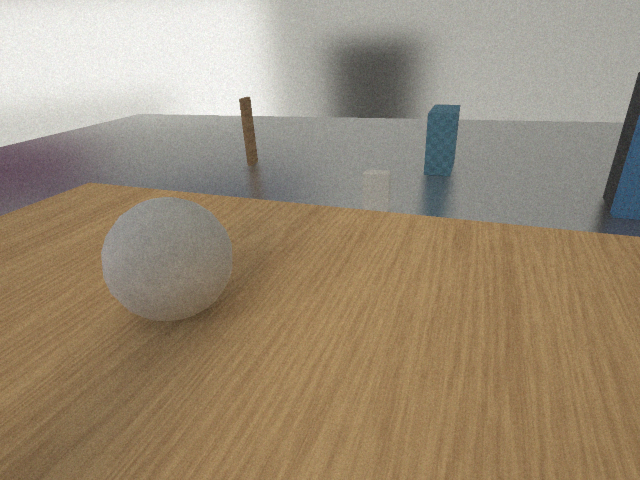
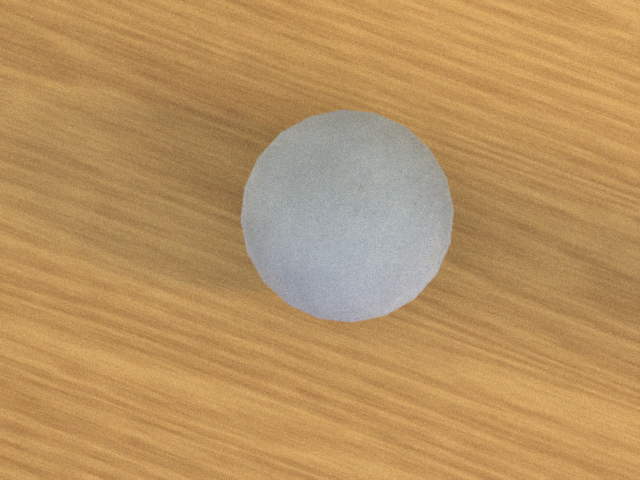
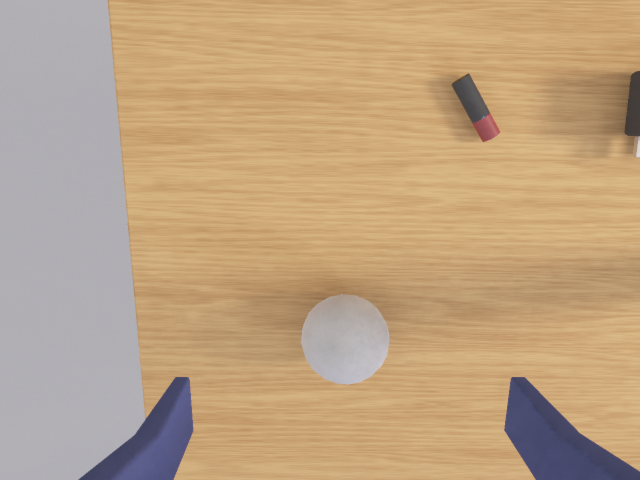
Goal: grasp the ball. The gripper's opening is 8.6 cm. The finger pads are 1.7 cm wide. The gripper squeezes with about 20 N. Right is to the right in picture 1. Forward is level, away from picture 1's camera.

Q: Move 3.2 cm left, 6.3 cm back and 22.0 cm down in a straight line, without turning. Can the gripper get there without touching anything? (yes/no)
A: yes
